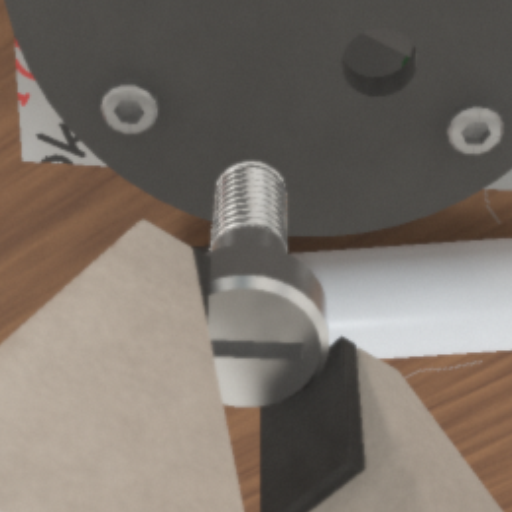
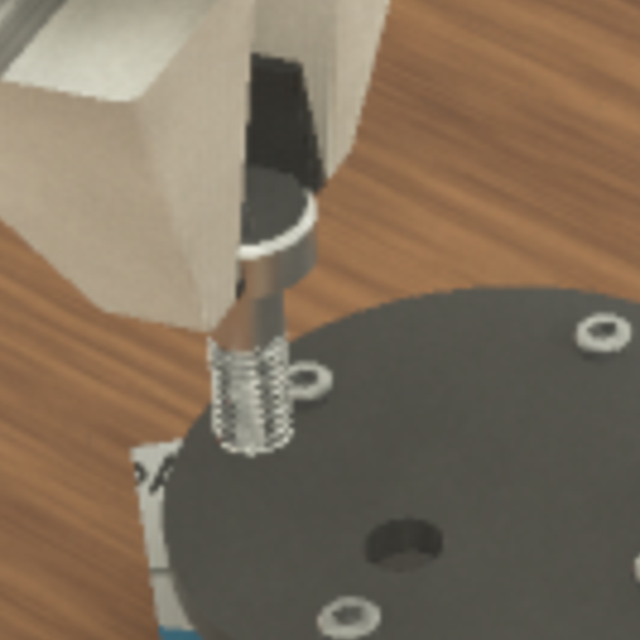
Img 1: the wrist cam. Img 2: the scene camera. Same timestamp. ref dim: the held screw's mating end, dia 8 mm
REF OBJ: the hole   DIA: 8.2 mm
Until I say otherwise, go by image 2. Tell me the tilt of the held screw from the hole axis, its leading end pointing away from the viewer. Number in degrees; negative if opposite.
-1
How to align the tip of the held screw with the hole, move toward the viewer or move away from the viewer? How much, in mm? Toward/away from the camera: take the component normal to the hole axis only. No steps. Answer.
Toward, 13 mm
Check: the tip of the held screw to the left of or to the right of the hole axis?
Left
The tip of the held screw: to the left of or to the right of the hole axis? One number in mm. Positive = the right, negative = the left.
-13
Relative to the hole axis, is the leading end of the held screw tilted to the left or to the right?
Left
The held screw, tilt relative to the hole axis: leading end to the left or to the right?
Left
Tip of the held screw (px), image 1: [251, 191]
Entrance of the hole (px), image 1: [379, 63]
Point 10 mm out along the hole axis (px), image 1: [386, 110]
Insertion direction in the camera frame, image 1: [-0.01, -0.63, 0.78]
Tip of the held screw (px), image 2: [254, 433]
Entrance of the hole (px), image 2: [403, 544]
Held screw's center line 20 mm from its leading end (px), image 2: [243, 275]
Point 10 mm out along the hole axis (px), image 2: [393, 468]
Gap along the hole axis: 7 mm
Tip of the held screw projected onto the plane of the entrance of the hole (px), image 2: [261, 484]
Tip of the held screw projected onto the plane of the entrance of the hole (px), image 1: [251, 157]
